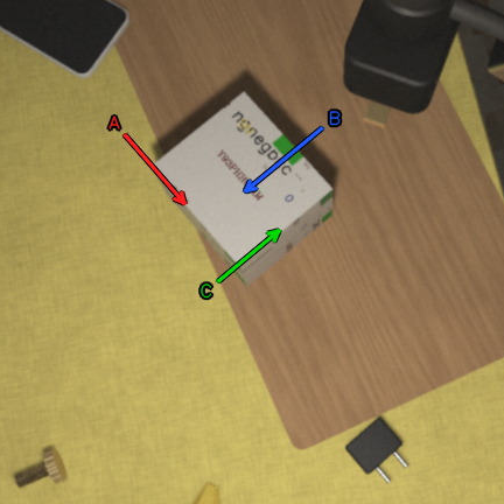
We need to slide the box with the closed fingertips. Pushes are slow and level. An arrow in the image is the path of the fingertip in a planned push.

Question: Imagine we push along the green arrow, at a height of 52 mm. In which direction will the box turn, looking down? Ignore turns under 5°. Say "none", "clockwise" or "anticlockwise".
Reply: anticlockwise
